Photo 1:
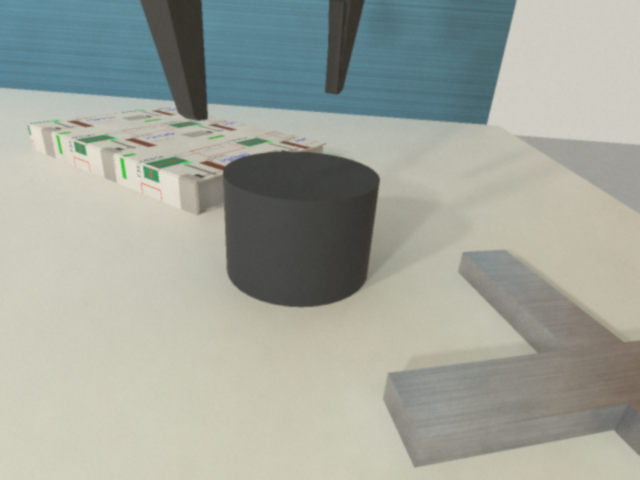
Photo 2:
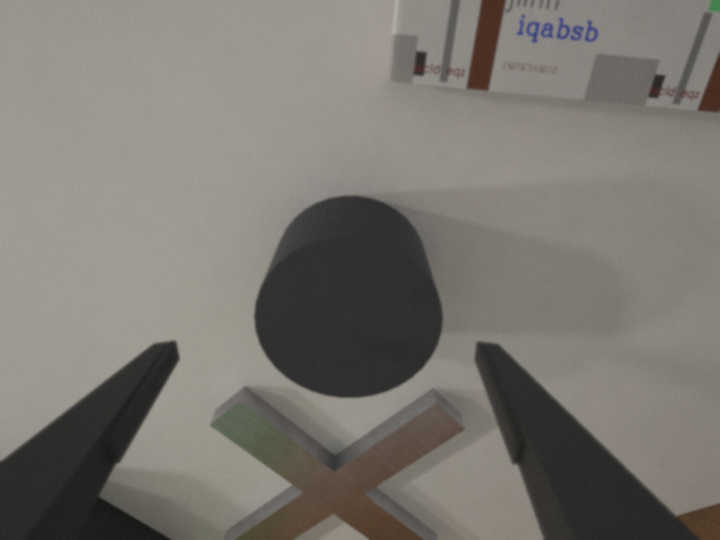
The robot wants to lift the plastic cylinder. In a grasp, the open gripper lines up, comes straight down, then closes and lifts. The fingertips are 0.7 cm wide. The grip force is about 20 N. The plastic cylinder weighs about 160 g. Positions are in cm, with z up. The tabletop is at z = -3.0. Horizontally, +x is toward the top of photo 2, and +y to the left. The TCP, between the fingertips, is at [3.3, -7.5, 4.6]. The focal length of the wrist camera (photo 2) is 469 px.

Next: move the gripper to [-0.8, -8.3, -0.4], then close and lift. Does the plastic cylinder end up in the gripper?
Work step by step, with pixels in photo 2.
Open fingertips: [253, 360] and [457, 360]
Their height above the table: 2.6 cm
Way in: clear.
The fingers overlap it by 2.2 cm from their tips.
They meet a corner or a slope.
That's too steep for friction to hold.
Answer: No.

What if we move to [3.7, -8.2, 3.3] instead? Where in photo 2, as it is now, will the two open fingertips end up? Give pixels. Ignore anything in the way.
[212, 314] and [488, 314]

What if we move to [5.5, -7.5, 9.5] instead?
[67, 402] and [545, 403]
